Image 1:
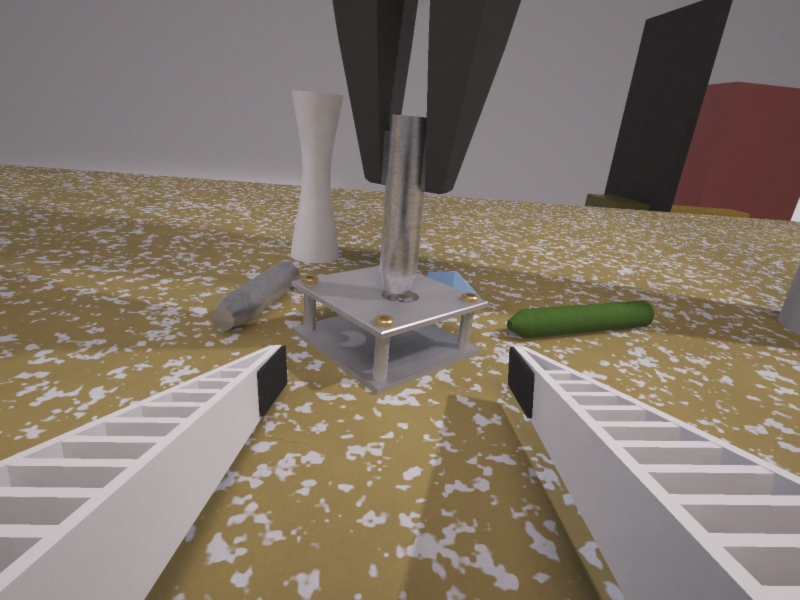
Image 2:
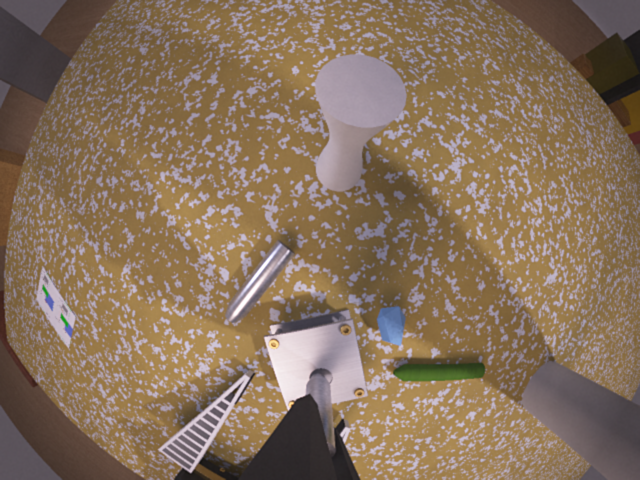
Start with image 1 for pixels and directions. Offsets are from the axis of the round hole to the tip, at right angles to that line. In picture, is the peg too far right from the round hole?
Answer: No
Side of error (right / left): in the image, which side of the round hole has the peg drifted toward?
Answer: Left
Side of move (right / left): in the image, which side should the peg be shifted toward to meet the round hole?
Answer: Right
